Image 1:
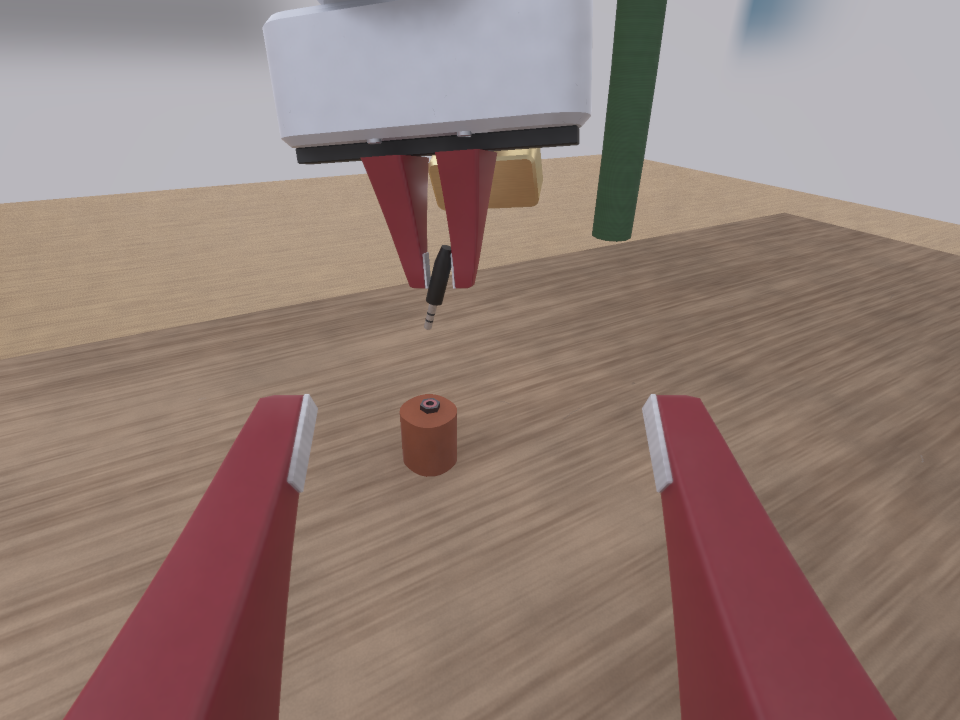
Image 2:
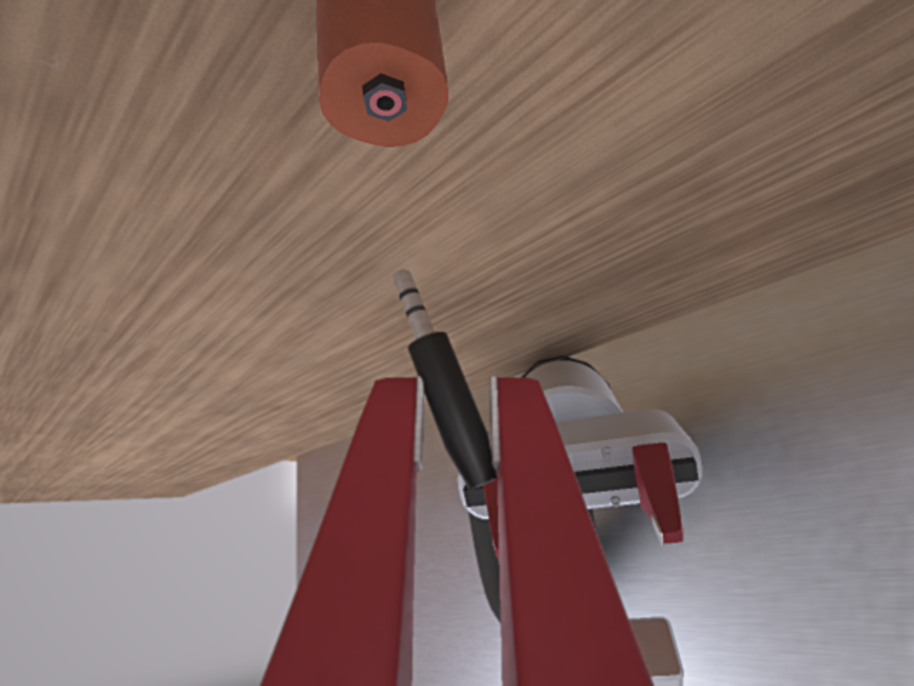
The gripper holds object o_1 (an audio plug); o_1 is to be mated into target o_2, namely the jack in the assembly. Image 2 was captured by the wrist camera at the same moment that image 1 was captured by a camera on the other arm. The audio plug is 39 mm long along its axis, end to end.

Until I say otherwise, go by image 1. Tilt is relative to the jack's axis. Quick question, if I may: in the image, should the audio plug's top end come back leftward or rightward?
It should come back 13° leftward.

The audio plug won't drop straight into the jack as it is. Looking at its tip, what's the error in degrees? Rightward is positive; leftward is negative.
-13°

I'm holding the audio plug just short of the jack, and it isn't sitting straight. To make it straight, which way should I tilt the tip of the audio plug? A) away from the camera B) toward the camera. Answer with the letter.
B

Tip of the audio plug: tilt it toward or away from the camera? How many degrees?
Toward, 6°

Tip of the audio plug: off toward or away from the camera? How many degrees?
Away, 6°
